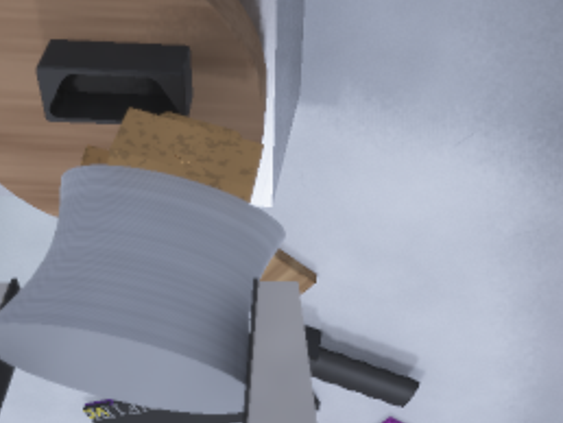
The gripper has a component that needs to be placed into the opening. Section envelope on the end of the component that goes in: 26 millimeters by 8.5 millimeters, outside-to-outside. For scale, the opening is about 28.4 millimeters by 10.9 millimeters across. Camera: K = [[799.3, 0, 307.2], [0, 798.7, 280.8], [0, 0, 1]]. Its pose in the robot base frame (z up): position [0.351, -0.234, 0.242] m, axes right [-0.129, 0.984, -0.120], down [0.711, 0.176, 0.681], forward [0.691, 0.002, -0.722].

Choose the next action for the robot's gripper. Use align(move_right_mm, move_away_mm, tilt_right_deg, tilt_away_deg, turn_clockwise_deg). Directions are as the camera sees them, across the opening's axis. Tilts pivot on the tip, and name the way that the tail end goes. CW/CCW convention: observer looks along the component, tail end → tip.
align(-19.8, -2.1, 5, -1, -12)
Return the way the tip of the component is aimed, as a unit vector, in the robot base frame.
[0.00, -0.03, -1.00]
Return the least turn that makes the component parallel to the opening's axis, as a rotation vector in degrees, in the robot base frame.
[-5, 0, 0]
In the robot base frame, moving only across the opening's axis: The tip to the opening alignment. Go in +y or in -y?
-y
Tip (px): [199, 136]
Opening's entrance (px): [113, 98]
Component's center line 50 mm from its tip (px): [146, 293]
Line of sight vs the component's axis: 35.4 degrees
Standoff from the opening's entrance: 2 mm
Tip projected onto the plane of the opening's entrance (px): [200, 132]
